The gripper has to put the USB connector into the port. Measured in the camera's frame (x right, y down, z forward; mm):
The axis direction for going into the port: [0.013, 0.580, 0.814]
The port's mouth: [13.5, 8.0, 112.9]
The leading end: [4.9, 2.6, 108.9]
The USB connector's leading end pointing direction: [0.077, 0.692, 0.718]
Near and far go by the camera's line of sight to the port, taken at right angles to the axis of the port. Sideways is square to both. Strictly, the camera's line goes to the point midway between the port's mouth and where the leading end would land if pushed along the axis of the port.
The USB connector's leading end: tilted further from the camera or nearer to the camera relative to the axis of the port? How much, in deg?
nearer, 8°
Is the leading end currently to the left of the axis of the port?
yes
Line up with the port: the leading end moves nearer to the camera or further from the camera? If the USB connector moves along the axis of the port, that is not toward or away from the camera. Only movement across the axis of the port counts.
nearer
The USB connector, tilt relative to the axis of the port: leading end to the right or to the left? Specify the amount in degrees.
right, 5°
